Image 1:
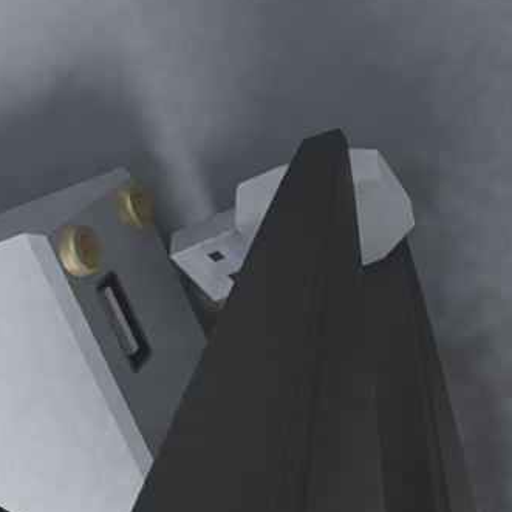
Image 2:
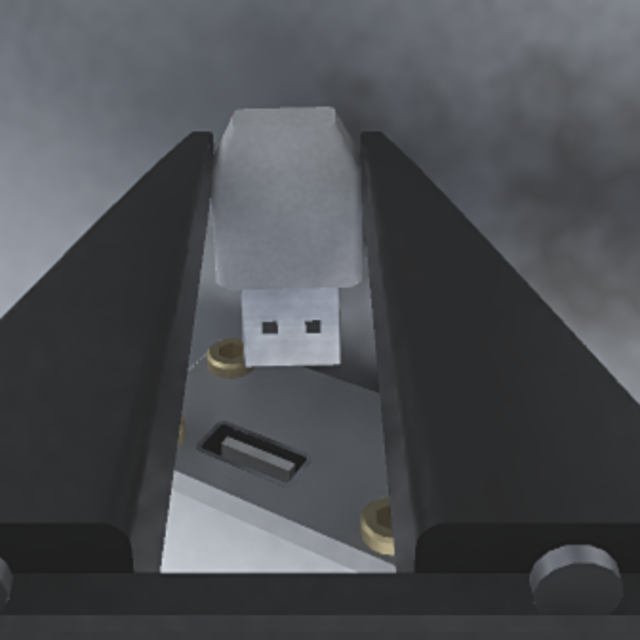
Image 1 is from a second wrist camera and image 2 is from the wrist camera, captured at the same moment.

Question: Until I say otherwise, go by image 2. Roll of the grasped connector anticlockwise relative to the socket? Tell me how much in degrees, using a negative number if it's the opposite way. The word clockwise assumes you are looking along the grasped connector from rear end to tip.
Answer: 30
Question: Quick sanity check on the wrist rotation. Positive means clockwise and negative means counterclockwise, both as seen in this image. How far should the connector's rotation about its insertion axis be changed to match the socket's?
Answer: 30°
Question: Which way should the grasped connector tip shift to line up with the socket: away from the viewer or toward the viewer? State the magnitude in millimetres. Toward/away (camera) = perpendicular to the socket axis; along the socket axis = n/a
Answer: toward, 9.8 mm
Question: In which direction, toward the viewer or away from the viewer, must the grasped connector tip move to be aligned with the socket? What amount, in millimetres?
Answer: toward, 9.8 mm
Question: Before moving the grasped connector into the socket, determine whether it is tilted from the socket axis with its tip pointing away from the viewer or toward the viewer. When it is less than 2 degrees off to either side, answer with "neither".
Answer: toward
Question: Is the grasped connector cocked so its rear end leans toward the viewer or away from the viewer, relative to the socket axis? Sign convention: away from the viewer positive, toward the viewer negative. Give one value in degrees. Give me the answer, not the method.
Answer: 3
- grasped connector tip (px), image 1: [193, 267]
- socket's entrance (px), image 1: [123, 321]
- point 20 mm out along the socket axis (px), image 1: [254, 279]
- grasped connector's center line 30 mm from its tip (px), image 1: [380, 194]
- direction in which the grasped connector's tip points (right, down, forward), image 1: [-0.90, 0.38, 0.22]
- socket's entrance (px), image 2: [253, 452]
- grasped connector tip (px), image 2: [293, 356]
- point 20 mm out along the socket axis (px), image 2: [248, 313]
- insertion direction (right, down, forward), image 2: [0.01, 0.91, 0.41]
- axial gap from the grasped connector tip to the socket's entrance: 6.5 mm
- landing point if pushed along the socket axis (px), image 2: [293, 398]
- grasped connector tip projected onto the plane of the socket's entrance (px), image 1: [154, 280]
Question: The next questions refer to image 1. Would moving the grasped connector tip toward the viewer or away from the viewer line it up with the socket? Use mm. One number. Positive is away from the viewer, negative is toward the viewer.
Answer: -10.3
